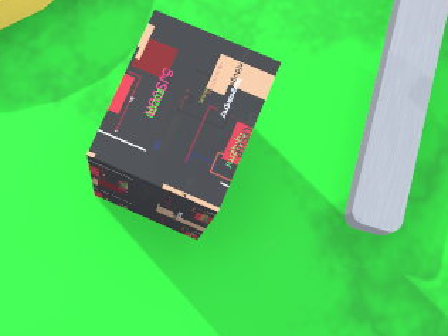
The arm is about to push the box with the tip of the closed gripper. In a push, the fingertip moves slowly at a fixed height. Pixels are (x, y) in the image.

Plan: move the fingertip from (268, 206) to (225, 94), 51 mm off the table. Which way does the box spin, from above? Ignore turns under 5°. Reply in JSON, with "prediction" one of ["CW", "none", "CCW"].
{"prediction": "CCW"}
